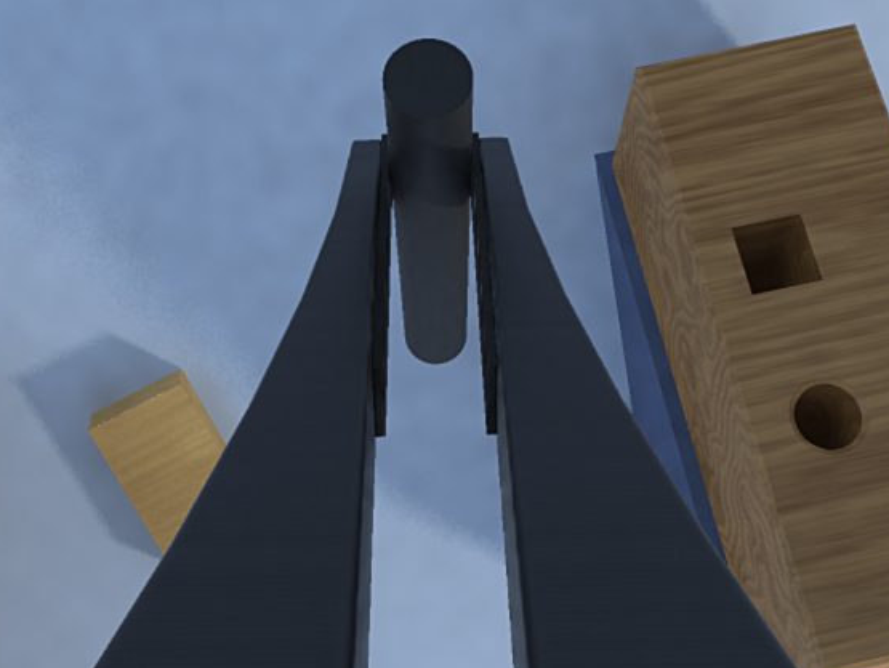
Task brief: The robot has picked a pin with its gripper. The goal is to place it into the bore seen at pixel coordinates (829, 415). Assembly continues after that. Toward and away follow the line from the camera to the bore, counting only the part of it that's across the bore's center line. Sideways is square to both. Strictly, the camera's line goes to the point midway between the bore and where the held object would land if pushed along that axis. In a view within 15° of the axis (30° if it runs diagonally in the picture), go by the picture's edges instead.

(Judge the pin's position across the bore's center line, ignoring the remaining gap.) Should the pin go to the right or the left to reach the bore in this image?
The right
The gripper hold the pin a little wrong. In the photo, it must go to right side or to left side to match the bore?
Right side
